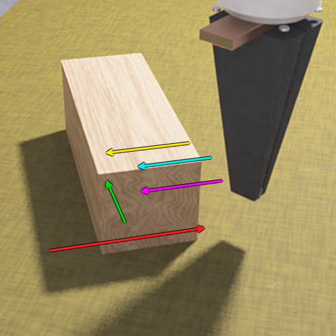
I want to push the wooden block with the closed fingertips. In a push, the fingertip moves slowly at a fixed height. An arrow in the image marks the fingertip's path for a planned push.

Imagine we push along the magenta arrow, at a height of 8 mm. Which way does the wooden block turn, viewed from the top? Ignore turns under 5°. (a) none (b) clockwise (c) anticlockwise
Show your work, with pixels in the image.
The push goes from (221, 180) to (142, 191).
In the image, it goes mostly left.
The center of mass is at (123, 142). Projected to the push's height, it's at (123, 168).
The push's line passes below the center of mass.
Pushing left, below the center of mass, turns it clockwise.
Answer: b
